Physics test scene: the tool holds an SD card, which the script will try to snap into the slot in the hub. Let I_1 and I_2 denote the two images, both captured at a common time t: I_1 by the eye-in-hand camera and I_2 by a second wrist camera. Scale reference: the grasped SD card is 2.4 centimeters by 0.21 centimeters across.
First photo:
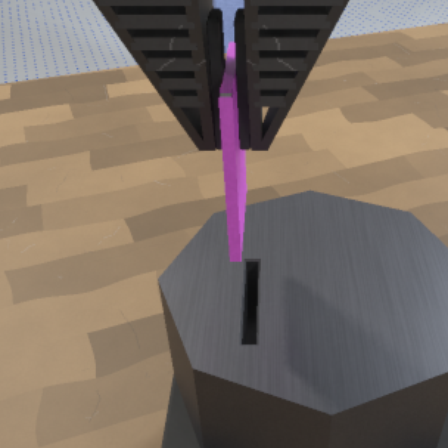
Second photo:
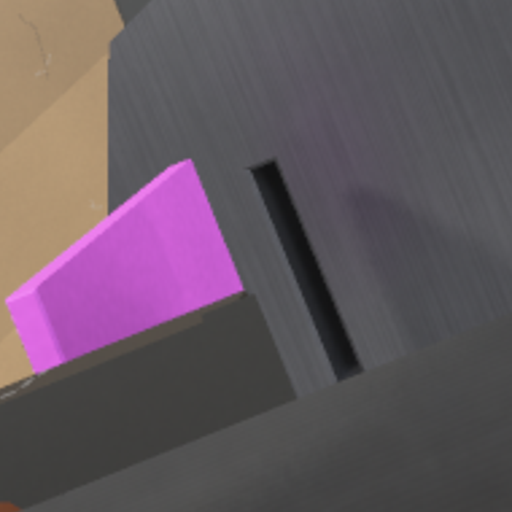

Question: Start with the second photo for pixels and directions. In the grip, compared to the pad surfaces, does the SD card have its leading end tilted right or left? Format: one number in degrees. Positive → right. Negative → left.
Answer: 0
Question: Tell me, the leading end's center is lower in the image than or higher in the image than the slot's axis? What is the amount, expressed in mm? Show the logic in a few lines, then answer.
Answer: Leading end at [229, 281], slot at [305, 273]
Gap along the axis ≈ 15.0 mm
Pushed straight in, it lands at [266, 230]
Its miss has a component of 43.0 px up in the image
Scale that way ≈ 9.33 px/mm
Offset = 43.0 / 9.33 = 4.6 mm
Final answer: 4.6 mm higher
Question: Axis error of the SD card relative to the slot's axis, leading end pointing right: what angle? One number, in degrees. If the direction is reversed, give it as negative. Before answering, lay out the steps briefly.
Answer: Leading end at [229, 281]
10 mm back along its center line: [196, 326]
If it were straight, that would be at [197, 326]
The difference has a component of 0.2 px left
At about 11.98 px/mm, that's 0.2 / 11.98 = 0.0 mm
Its tail end leans asin(0.0 / 10) = 0° that way
Final answer: 0
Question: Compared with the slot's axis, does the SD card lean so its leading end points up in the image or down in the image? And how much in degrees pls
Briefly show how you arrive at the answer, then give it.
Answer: Leading end at [229, 281]
10 mm back along its center line: [196, 326]
If it were straight, that would be at [197, 326]
The difference has a component of 0.3 px down in the image
At about 11.98 px/mm, that's 0.3 / 11.98 = 0.0 mm
Its tail end leans asin(0.0 / 10) = 0° that way
Final answer: 0°
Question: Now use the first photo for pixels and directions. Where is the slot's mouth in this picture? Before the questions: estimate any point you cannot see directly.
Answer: [250, 298]
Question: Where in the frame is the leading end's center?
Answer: [239, 223]
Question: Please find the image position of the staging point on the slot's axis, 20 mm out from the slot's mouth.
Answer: [247, 220]
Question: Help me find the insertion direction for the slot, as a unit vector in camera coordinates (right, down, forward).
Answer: [0.00, 0.78, 0.62]
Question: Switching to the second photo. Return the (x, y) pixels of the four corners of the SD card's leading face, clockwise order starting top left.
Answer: [170, 166], [191, 158], [288, 397], [267, 405]
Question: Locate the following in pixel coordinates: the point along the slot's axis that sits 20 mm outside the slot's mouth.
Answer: [261, 355]
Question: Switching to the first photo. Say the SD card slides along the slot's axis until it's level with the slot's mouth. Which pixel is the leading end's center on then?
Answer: [241, 279]
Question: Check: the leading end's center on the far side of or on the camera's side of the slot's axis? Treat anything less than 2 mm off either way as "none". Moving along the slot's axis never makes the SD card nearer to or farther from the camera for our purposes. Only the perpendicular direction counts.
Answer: far side
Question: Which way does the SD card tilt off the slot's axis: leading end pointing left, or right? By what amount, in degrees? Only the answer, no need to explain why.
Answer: 0°
